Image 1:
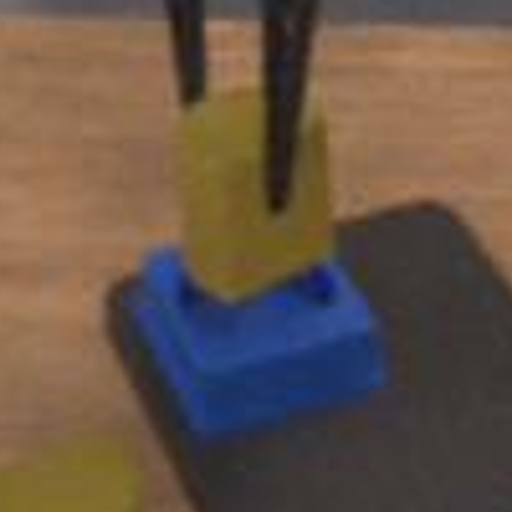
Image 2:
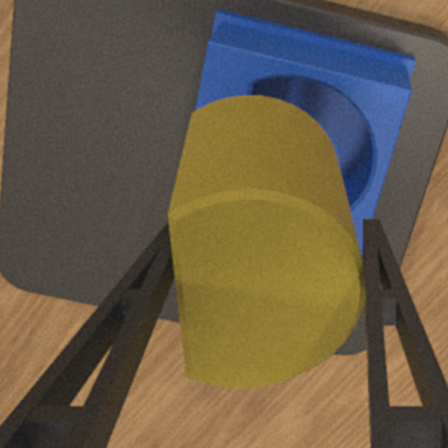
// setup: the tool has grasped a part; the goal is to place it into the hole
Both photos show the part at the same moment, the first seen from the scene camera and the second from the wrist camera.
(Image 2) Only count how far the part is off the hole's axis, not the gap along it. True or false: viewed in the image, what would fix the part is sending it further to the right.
True

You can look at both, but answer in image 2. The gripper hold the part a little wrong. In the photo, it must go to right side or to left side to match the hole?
Right side

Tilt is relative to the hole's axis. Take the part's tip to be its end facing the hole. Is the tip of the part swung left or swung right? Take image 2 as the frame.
It's swung left.

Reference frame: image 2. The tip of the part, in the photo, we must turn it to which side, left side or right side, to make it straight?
right

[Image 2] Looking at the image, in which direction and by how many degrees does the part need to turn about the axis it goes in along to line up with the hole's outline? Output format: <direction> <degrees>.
clockwise 14

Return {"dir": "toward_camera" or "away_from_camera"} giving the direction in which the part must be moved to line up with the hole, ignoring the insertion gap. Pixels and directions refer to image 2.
{"dir": "away_from_camera"}
